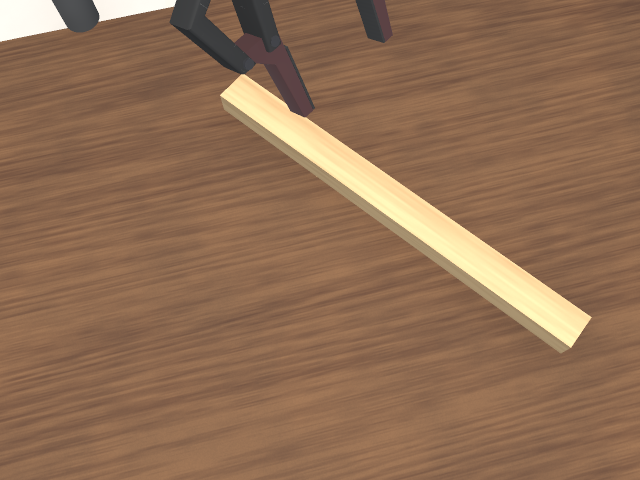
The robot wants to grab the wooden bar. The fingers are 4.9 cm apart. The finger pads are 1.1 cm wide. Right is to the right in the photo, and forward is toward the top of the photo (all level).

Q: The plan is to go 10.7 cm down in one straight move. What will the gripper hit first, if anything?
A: The table
